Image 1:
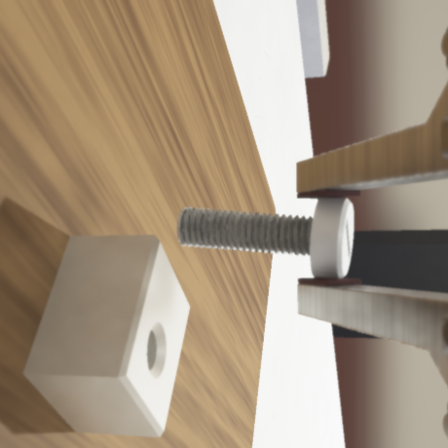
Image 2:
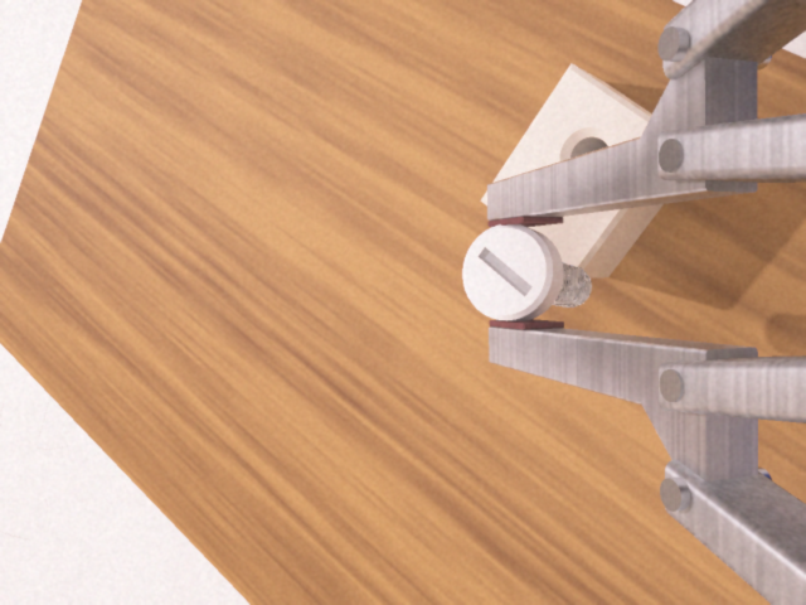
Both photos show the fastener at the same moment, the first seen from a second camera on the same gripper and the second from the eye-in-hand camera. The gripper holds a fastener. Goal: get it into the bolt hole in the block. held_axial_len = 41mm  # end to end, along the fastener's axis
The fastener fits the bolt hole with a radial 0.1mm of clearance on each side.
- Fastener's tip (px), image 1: (183, 226)
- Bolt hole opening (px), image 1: (157, 350)
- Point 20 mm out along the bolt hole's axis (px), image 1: (234, 352)
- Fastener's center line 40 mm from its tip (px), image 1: (343, 239)
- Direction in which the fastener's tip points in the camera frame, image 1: [-0.95, -0.09, 0.29]
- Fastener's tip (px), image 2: (572, 286)
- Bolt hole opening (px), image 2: (587, 157)
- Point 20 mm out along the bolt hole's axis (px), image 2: (556, 147)
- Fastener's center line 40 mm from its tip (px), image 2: (506, 271)
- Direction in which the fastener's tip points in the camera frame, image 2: [0.49, 0.06, 0.87]
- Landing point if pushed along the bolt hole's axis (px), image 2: (582, 286)
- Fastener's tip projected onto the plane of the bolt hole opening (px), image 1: (157, 226)

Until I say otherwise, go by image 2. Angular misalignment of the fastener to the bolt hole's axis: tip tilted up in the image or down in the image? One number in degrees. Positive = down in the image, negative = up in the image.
6

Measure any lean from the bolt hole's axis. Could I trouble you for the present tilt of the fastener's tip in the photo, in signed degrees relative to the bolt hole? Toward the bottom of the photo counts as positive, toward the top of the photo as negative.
+6°

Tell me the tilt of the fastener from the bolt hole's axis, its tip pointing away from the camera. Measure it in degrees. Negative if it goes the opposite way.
1

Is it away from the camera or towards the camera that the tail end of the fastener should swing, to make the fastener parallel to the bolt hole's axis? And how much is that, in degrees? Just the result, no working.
Away, 1 deg

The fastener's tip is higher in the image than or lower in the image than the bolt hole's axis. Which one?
Lower

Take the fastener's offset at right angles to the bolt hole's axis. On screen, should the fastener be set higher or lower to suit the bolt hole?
higher

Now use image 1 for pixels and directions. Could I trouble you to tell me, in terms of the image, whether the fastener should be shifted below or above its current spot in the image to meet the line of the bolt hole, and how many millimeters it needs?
Below, 31 mm

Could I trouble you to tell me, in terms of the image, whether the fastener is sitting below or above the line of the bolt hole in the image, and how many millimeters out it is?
Above, 31 mm

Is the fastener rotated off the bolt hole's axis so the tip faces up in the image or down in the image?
Up
